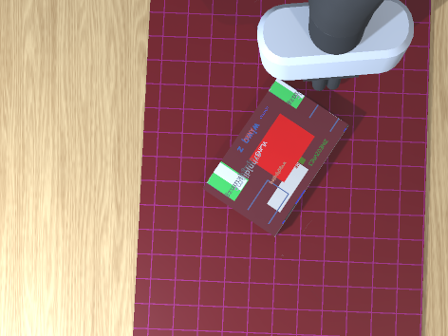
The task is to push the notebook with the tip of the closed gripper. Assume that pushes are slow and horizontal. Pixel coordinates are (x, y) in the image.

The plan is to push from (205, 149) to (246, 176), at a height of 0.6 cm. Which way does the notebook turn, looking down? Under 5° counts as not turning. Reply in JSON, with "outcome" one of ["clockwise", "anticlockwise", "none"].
{"outcome": "anticlockwise"}
